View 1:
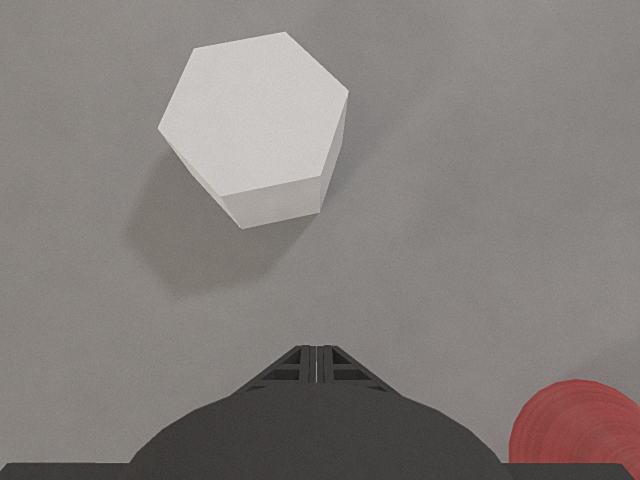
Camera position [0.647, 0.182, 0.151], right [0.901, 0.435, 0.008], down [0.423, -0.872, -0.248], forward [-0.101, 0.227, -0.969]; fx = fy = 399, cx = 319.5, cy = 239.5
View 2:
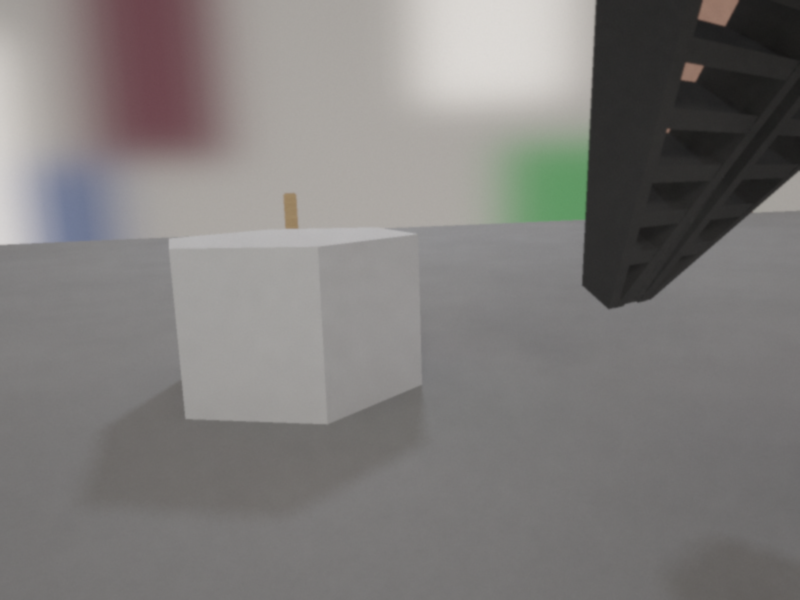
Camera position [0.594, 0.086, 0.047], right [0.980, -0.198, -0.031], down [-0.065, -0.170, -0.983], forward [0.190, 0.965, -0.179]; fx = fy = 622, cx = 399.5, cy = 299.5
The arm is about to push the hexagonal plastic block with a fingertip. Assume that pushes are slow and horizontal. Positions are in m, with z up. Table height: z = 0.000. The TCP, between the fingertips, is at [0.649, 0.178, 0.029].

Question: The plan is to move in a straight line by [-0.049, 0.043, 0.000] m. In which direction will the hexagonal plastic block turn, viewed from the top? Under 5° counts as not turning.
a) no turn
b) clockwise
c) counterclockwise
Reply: b

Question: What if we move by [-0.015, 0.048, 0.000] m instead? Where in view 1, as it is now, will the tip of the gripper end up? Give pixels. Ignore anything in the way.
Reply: [339, 196]

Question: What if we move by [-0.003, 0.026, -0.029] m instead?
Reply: [338, 284]

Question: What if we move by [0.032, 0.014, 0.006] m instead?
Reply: [440, 357]

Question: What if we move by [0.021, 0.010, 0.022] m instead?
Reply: [414, 358]
